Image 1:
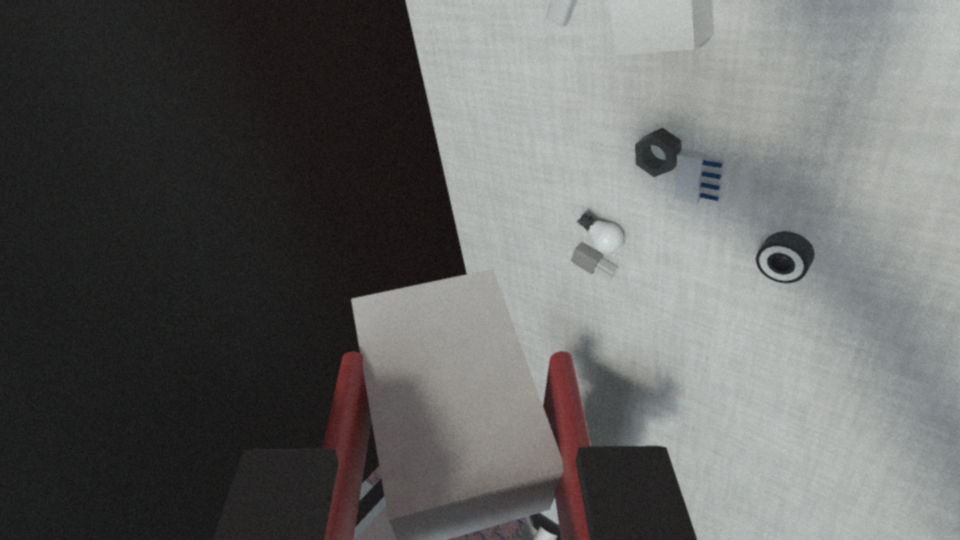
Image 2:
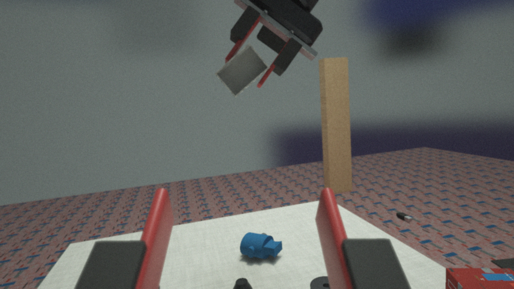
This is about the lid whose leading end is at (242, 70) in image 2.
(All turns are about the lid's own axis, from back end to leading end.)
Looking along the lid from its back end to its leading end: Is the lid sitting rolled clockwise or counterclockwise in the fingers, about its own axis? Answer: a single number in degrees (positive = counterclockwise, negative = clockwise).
+14
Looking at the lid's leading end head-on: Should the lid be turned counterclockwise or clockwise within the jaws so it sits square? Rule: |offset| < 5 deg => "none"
counterclockwise
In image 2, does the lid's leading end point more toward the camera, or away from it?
toward
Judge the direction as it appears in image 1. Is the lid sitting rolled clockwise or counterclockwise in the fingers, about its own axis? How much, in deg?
counterclockwise, 14 deg
